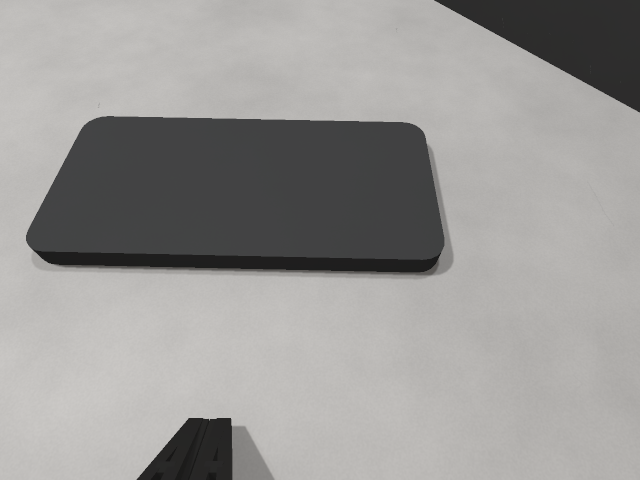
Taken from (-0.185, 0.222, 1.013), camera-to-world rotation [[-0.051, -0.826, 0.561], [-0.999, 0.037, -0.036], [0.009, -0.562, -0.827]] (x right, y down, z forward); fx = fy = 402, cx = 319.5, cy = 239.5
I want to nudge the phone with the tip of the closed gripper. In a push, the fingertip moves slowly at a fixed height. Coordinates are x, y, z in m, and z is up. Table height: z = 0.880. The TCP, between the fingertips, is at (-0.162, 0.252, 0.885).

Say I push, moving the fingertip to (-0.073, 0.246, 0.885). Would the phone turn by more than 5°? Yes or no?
No
